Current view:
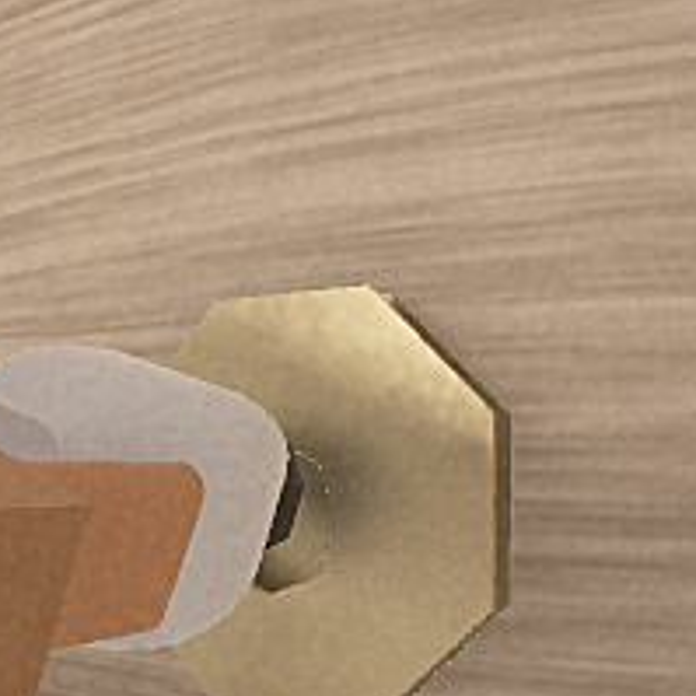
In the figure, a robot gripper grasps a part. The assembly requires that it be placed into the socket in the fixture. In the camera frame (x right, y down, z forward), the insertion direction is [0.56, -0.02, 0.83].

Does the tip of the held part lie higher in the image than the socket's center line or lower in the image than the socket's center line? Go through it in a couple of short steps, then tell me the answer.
Tip at (246, 489), socket at (268, 518)
Gap along the axis ≈ 7.5 mm
Pushed straight in, it lands at (269, 488)
Its miss has a component of 29.7 px toward the top of the picture
Scale that way ≈ 5.46 px/mm
Offset = 29.7 / 5.46 = 5.4 mm
Answer: Higher
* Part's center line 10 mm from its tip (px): (214, 490)
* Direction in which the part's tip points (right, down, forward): [0.56, -0.02, 0.83]
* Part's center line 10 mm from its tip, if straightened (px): (214, 490)
